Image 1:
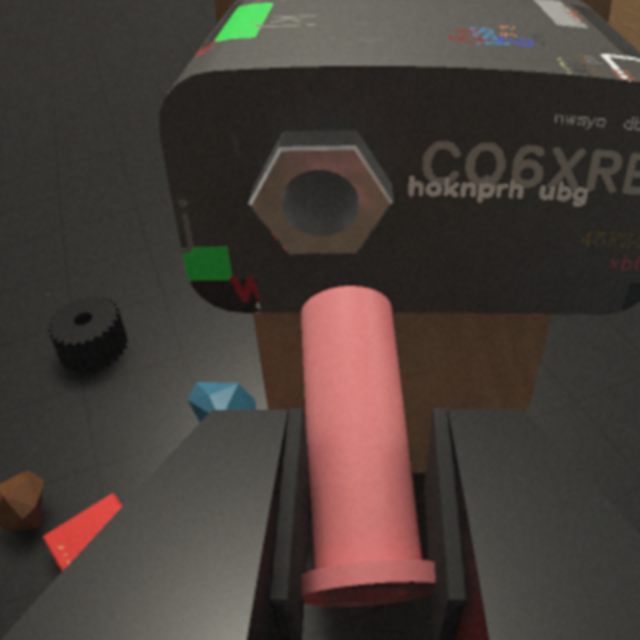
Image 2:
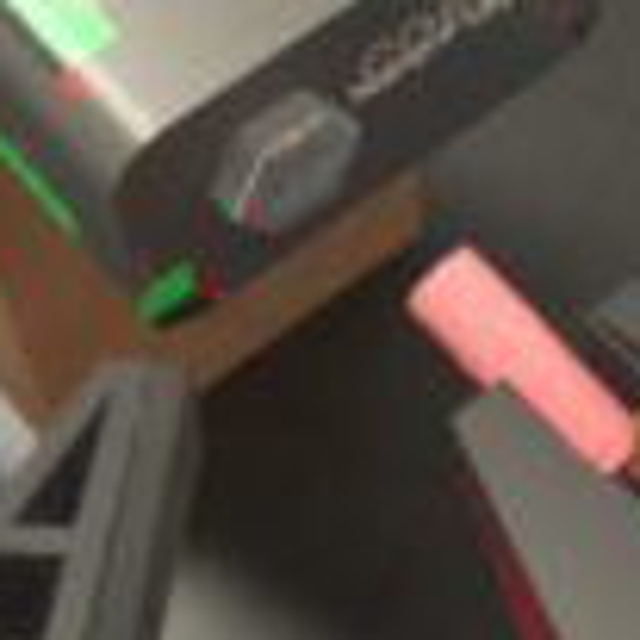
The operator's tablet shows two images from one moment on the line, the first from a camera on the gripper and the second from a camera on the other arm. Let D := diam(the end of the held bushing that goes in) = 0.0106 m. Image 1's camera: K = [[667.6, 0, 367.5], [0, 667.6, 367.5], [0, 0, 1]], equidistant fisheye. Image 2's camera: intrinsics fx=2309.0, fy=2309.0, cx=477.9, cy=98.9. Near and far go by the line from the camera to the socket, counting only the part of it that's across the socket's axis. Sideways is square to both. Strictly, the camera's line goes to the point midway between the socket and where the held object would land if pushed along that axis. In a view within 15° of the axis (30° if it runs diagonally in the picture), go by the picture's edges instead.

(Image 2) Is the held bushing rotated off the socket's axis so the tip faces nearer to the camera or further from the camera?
Nearer
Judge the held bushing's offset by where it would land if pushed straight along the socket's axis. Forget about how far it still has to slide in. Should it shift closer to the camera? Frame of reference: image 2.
Yes
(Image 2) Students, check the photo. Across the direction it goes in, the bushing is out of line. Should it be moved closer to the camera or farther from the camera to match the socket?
Closer
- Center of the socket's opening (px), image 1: (320, 203)
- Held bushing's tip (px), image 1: (346, 312)
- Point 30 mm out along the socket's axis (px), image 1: (304, 346)
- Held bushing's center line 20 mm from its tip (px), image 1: (360, 475)
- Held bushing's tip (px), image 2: (438, 276)
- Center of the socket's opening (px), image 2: (300, 176)
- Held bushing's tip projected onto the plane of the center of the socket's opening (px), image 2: (327, 163)
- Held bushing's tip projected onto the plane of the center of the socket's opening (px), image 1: (350, 210)
